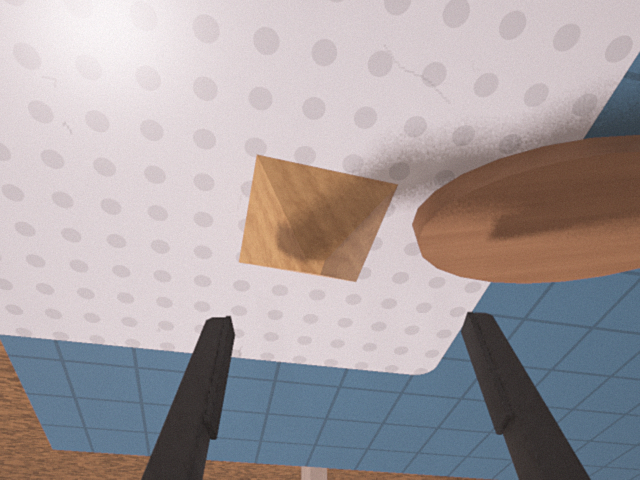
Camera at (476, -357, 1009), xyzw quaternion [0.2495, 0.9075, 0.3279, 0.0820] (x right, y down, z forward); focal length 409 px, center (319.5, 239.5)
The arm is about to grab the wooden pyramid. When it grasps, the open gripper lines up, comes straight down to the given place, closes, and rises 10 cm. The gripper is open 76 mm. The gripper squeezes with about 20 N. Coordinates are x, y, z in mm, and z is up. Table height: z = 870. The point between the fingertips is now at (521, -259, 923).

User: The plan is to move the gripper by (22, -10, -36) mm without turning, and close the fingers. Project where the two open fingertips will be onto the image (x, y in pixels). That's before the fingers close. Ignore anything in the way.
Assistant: (187, 257) and (377, 254)

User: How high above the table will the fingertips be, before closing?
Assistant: 17 mm

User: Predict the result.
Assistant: It slips out of the fingers as they lift.
